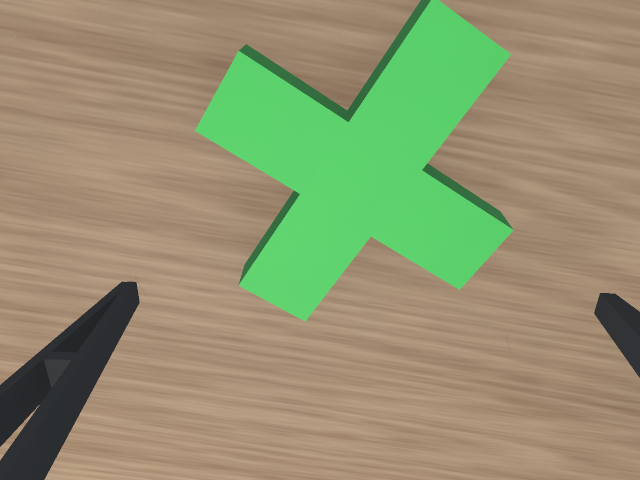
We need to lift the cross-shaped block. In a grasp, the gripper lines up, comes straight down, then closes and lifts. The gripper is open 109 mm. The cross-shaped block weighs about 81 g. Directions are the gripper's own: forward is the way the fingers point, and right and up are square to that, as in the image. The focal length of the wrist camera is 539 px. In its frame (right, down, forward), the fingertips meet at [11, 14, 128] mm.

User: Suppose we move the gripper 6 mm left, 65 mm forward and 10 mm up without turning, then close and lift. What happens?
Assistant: It's held firmly, and lifts cleanly.

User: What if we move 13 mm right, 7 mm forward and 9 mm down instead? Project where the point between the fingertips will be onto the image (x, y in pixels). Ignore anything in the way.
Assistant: [414, 315]

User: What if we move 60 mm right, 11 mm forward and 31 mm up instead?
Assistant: [632, 163]
